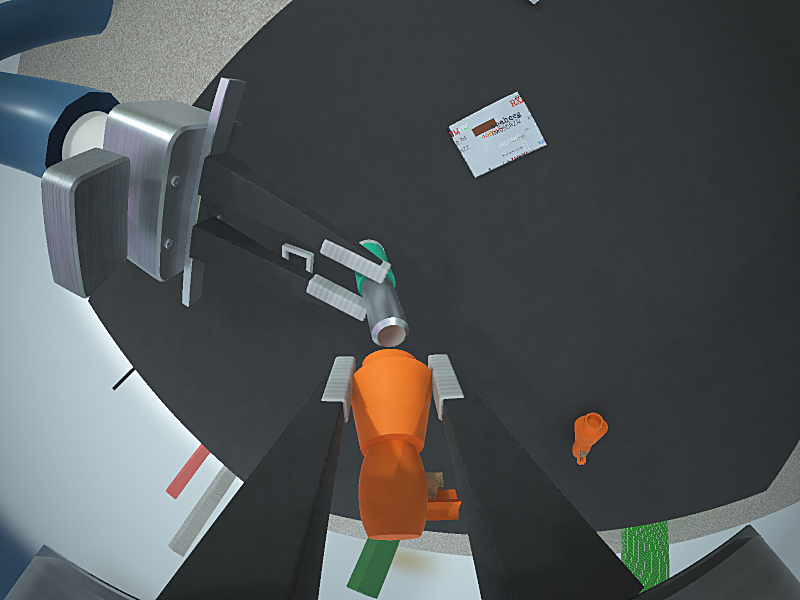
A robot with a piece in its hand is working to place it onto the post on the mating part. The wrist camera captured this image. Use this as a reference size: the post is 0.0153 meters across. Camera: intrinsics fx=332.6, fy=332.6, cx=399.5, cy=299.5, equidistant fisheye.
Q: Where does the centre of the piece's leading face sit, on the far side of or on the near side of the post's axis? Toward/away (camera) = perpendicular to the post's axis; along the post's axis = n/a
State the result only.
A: Far side

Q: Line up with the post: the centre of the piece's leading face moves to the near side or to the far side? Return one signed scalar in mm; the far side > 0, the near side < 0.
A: -5.0

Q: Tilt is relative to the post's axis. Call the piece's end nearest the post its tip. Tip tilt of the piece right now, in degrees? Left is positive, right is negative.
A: -11°

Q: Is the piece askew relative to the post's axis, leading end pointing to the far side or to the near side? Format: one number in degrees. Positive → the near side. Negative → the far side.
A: 6

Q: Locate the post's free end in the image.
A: (391, 336)

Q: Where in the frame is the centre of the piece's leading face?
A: (390, 365)

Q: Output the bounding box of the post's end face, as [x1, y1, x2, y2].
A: [377, 324, 405, 346]

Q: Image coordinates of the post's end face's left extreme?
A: (377, 339)

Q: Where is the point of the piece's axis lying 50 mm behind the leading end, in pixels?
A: (393, 496)

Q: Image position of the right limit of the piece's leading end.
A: (417, 362)

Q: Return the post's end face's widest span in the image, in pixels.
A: 29 px

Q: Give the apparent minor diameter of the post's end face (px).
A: 21 px

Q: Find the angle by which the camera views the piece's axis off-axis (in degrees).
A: 54 degrees

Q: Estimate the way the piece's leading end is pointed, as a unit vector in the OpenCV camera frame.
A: [-0.04, -0.67, 0.74]

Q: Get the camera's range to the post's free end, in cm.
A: 13.1 cm

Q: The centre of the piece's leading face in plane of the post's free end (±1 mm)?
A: No

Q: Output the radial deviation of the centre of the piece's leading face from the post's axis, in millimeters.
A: 6.2 mm
